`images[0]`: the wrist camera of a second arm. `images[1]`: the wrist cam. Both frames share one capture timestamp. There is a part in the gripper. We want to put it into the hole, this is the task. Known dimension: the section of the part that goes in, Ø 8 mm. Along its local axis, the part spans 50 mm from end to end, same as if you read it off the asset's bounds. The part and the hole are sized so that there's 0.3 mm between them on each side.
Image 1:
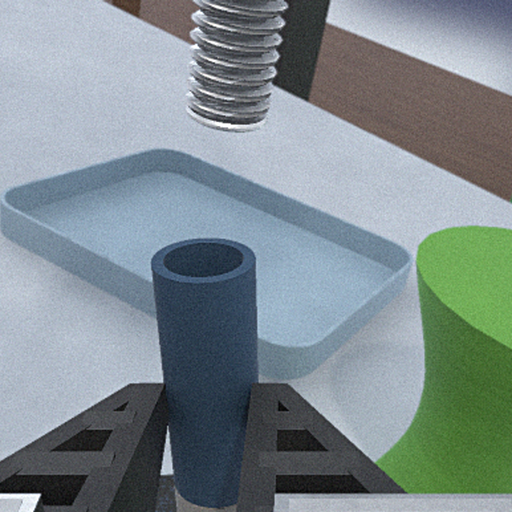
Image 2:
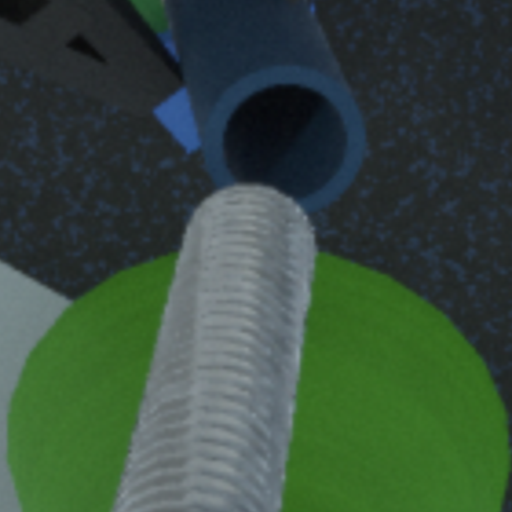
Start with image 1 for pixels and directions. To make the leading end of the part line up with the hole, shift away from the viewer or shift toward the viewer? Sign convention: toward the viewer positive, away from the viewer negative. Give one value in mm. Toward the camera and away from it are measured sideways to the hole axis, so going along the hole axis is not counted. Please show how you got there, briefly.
Image 1: tip at (225, 116), hole at (203, 259)
Image 2: tip at (251, 240), hole at (285, 143)
Let g be the gap along the axis, d the offset away from image 1's camera, and s the offset to the right in image 1
s ≈ 3.0 mm
In image 1 it looks 13.0 mm out along the axis: 0.9 g + 0.43 d - 0.01 s = 13.0
In image 2 it looks 4.8 mm out along the axis: 0.39 g + 0.84 d + 0.38 s = 4.8
Solving: g = 15.9 mm, d = -3.0 mm
=> -3.0

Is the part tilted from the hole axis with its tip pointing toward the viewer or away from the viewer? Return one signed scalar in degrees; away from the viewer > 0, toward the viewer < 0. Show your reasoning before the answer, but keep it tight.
If it were straight, the part would be seen about 76° from end-on
It's seen about 69° from end-on
Its tail end leans 76 - 69 = 7° toward the viewer, so its tip points away from the viewer
=> 7

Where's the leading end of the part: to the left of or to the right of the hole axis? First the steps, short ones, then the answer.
Tip at (225, 116), hole at (203, 259)
Gap along the axis ≈ 15.8 mm
Pushed straight in, it lands at (232, 270)
Its miss has a component of 28.2 px to the right
Scale that way ≈ 9.56 px/mm
Offset = 28.2 / 9.56 = 2.9 mm
=> Right

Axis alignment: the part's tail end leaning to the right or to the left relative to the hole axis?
Right
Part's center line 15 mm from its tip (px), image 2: (227, 360)
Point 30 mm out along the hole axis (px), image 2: (359, 346)
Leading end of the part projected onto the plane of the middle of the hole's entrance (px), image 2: (223, 143)

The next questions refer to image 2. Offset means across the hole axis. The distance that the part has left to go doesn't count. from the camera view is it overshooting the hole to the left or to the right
to the left

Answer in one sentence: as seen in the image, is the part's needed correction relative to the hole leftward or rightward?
Its needed correction is rightward.
